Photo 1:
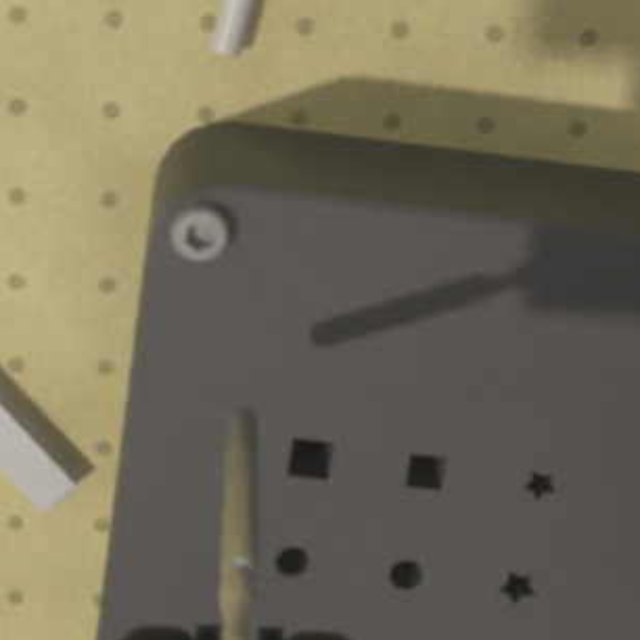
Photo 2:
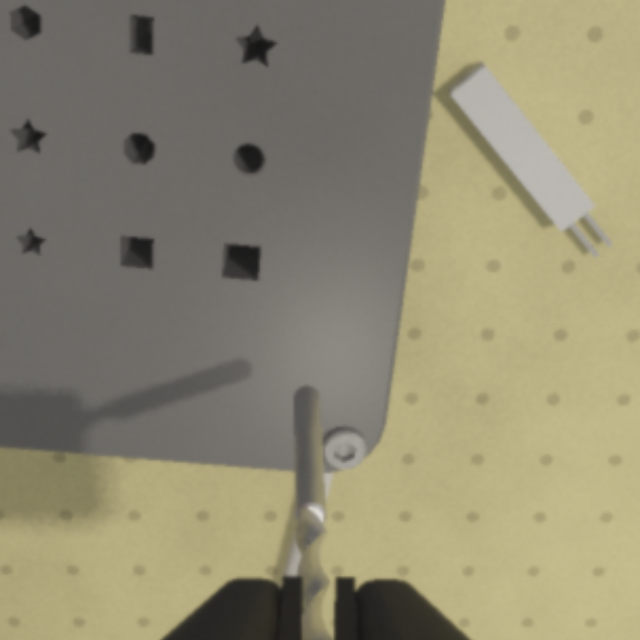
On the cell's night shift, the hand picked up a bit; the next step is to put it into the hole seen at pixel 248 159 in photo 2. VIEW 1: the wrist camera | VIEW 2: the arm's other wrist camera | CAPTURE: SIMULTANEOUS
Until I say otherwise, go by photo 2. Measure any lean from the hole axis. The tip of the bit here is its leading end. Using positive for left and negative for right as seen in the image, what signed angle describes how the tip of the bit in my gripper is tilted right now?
2°
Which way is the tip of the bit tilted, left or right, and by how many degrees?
Left, 2 degrees
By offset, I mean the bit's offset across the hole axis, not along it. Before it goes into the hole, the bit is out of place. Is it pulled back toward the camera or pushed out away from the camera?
Pushed out
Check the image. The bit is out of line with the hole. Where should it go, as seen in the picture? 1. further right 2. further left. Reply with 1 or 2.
2
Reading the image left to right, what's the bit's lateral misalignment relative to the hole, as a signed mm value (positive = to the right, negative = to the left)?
+10.5 mm
